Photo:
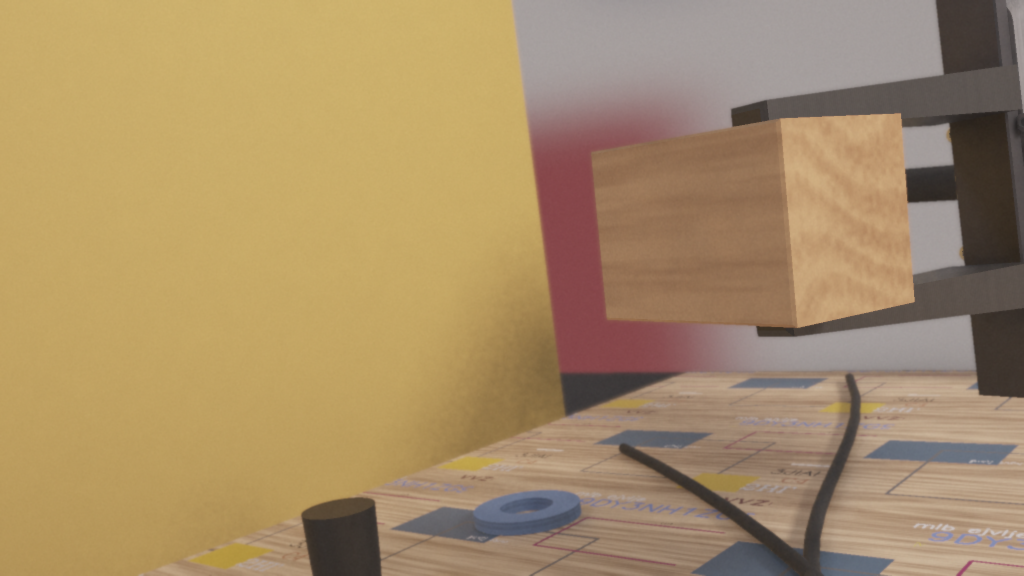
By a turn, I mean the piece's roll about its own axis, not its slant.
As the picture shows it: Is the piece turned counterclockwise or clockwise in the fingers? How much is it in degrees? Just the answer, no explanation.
clockwise, 2°
